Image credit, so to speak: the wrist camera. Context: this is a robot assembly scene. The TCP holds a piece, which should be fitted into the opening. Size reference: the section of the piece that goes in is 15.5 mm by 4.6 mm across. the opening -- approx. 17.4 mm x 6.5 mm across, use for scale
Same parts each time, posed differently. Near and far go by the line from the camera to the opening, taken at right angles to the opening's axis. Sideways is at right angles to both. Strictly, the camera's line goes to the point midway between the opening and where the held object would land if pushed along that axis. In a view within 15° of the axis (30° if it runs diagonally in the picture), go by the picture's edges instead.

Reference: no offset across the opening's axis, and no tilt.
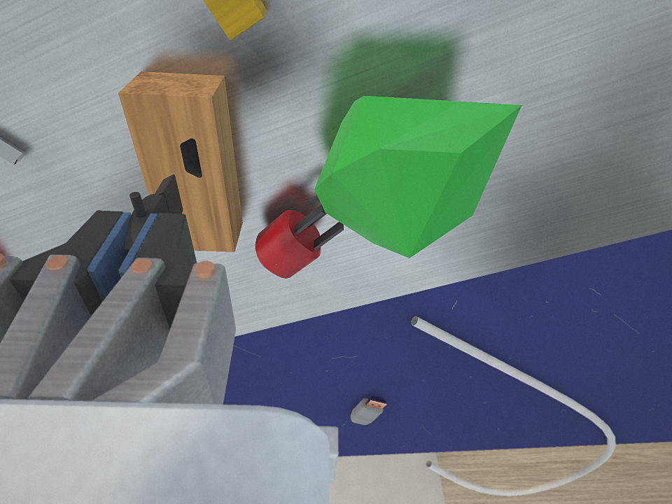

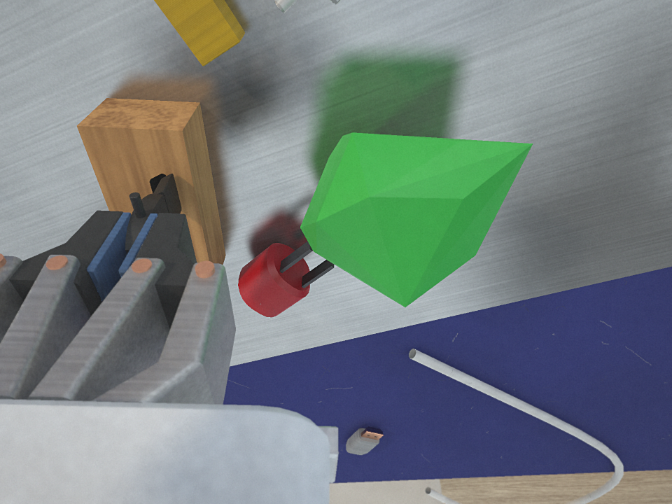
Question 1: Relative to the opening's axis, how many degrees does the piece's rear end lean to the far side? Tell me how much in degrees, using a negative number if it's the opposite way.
0.2
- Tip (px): (171, 191)

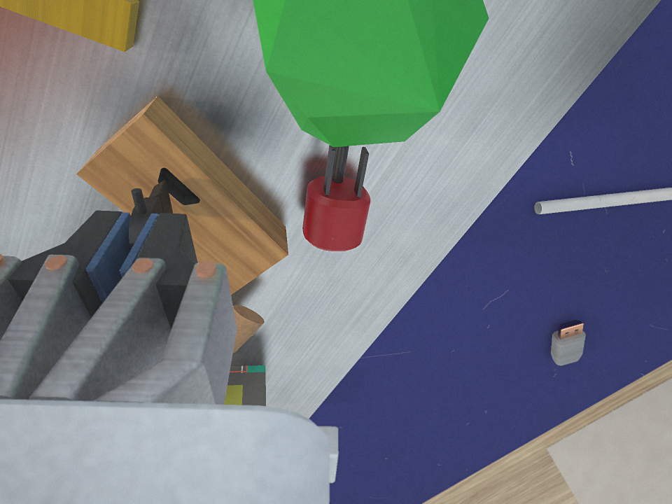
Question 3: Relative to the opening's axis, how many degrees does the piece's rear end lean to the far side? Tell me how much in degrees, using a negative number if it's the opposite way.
-0.1
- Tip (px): (163, 199)

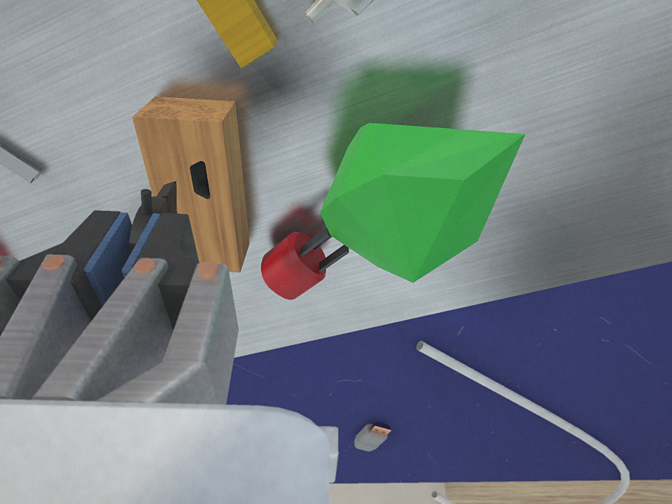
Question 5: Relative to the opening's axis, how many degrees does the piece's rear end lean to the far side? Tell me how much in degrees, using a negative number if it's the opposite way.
-6.3
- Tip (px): (170, 199)

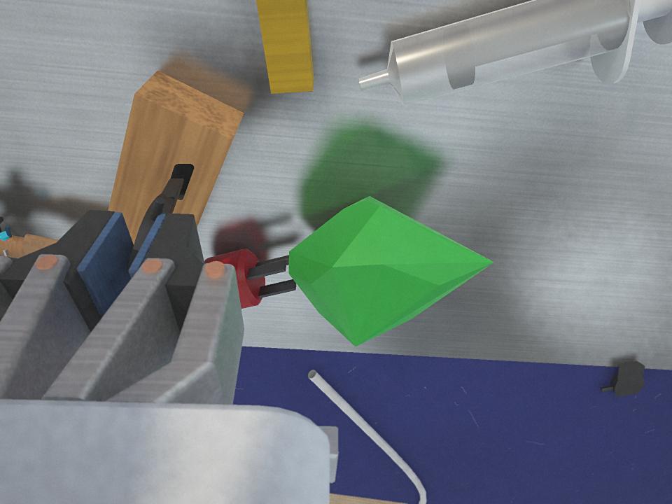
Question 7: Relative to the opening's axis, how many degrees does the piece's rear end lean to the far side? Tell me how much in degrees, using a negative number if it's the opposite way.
0.3
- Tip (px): (172, 192)

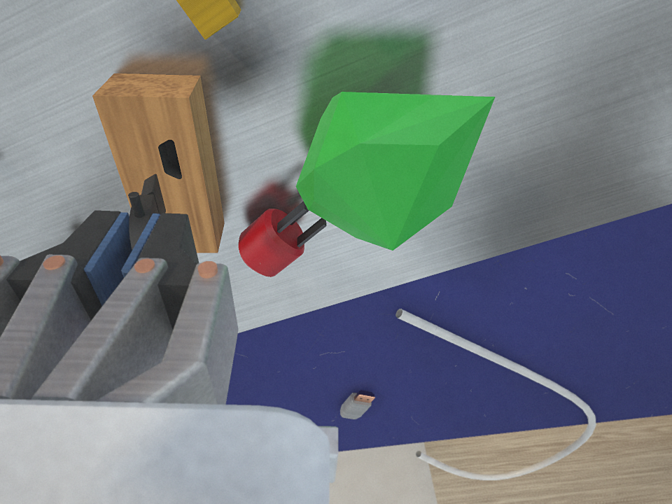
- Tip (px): (154, 192)

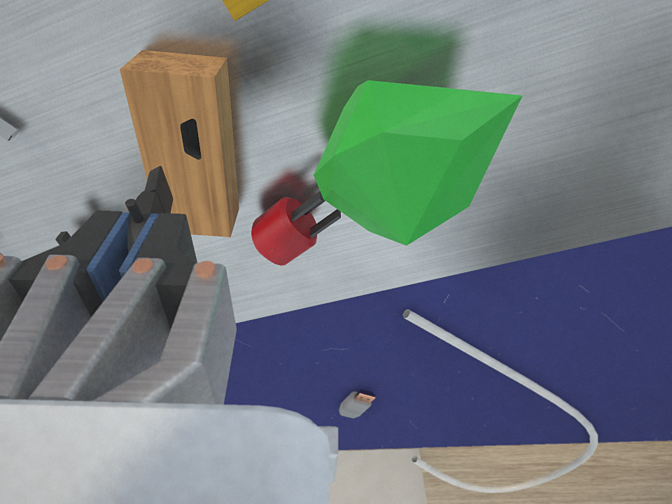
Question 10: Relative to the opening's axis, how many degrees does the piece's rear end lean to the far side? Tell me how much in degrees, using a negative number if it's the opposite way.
5.1
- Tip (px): (160, 182)

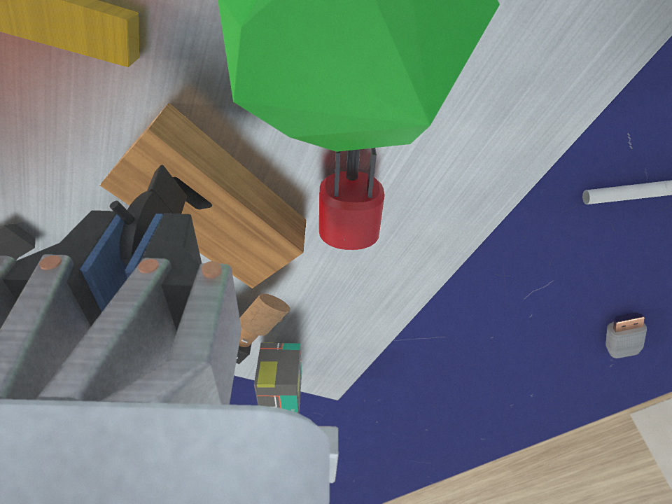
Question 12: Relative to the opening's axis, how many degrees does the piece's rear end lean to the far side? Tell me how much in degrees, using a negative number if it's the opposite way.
10.1
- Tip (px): (169, 181)
